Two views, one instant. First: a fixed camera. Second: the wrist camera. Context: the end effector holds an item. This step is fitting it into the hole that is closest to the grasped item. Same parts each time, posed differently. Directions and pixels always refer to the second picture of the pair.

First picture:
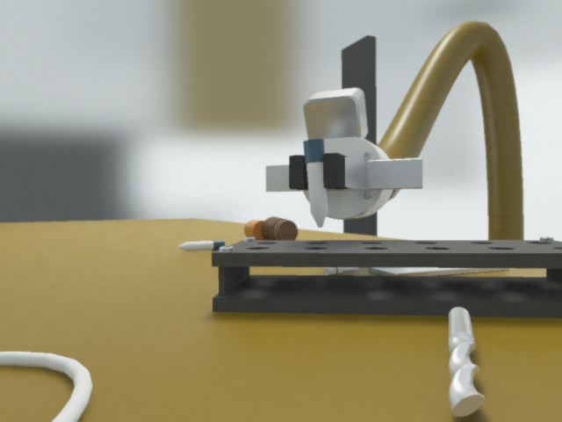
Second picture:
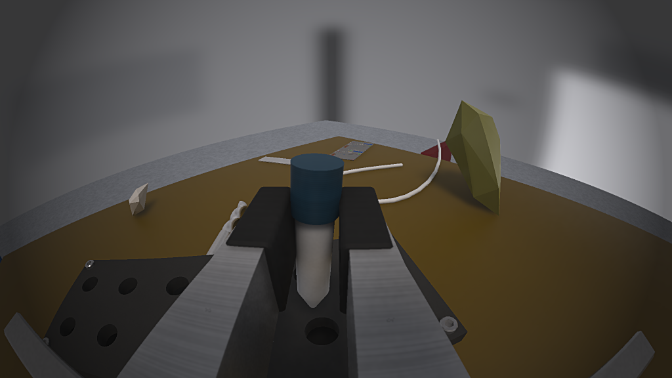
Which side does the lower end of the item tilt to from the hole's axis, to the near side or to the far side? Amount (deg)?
far side, 1°
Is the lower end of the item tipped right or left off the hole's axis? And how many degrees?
left, 4°

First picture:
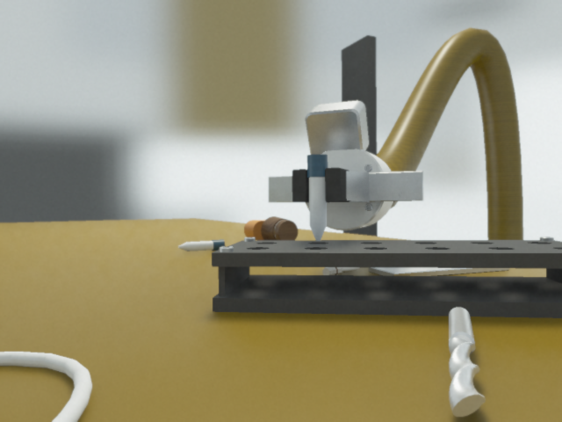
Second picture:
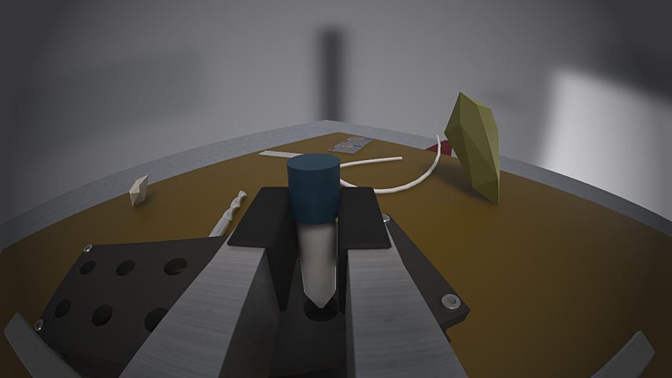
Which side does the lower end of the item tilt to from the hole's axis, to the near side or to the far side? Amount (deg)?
0°
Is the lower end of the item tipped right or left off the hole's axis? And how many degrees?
0°
